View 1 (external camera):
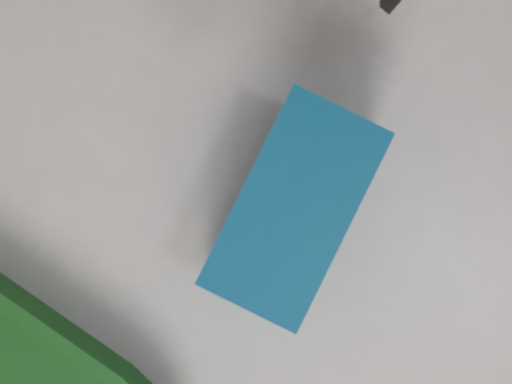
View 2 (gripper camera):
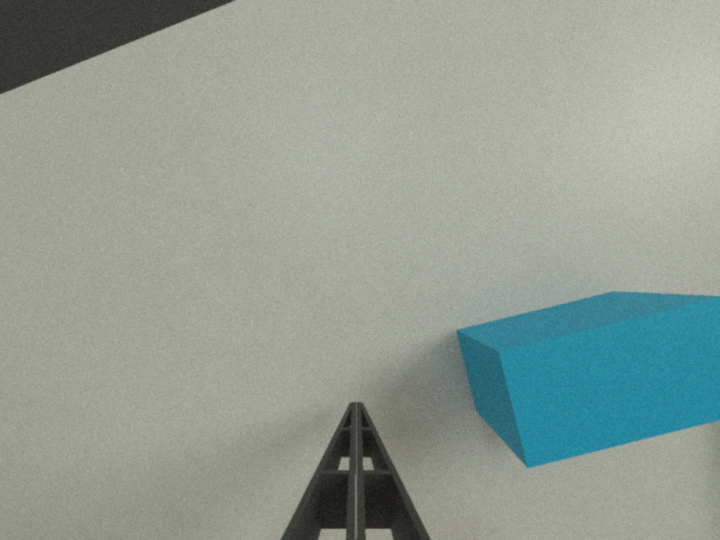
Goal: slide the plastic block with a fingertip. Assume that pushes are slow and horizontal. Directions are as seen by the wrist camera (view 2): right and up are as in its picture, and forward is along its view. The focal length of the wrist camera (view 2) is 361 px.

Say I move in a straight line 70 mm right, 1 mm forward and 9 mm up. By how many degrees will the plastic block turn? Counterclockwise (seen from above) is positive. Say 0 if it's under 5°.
9
